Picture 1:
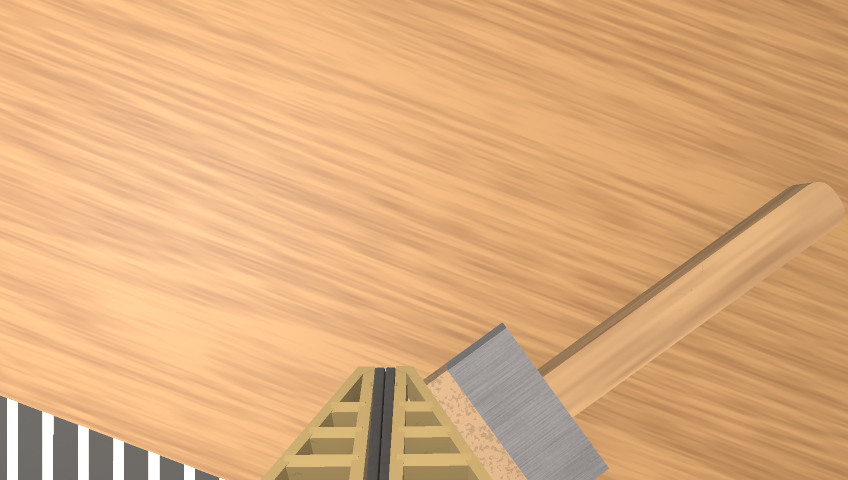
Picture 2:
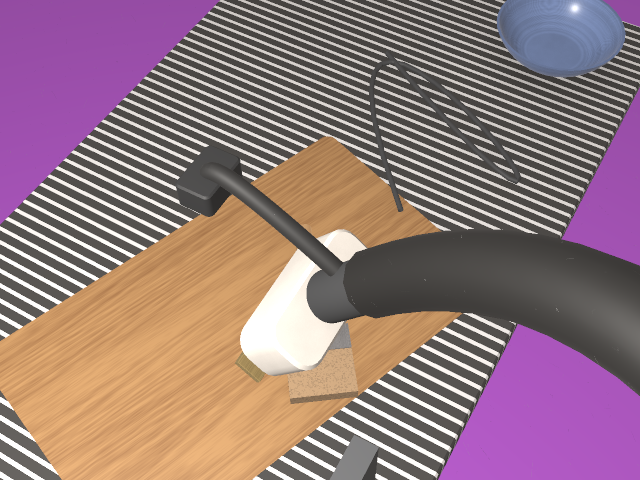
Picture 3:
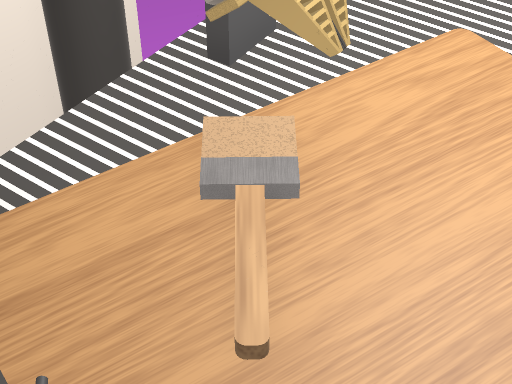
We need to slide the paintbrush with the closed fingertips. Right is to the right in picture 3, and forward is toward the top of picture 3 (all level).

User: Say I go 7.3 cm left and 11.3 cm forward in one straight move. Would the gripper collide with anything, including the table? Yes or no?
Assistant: Yes
